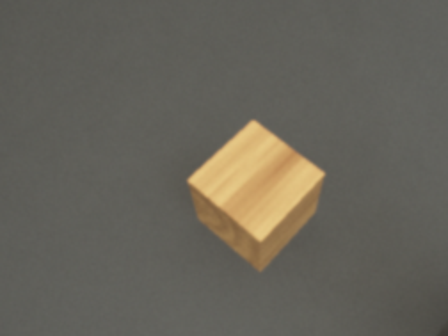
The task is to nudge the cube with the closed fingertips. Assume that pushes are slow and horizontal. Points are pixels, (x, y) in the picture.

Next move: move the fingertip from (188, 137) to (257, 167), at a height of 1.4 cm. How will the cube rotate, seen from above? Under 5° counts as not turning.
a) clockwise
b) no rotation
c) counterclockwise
a
